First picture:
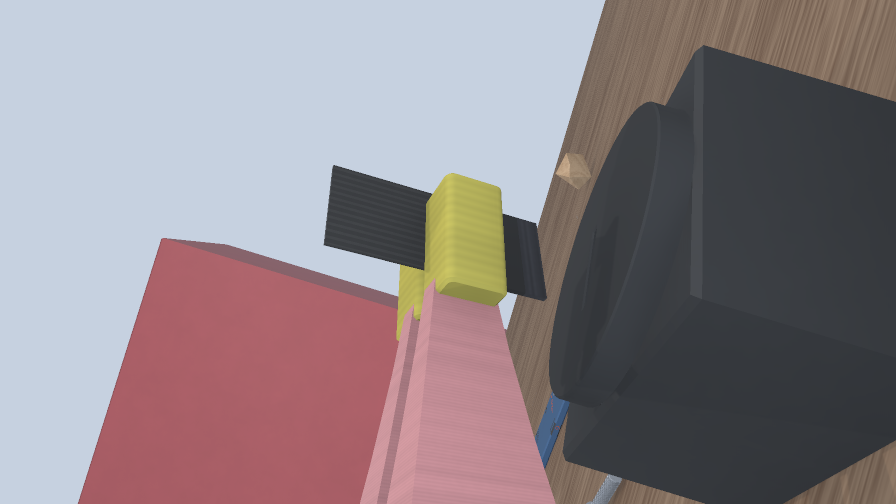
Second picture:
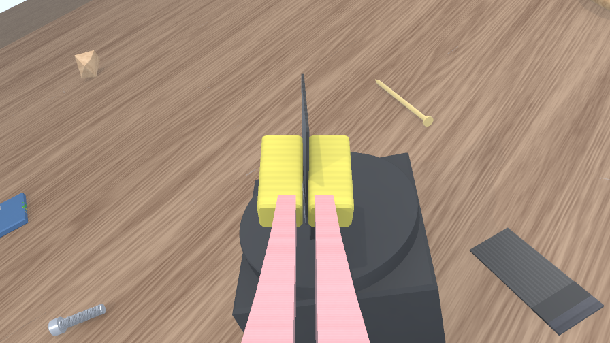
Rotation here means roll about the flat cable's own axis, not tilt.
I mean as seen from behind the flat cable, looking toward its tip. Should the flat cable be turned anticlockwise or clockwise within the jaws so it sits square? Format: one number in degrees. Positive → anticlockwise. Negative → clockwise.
-4
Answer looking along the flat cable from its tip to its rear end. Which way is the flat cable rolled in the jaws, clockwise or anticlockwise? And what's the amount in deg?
4 deg clockwise
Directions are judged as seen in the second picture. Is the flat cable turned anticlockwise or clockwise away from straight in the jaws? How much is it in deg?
4 deg anticlockwise
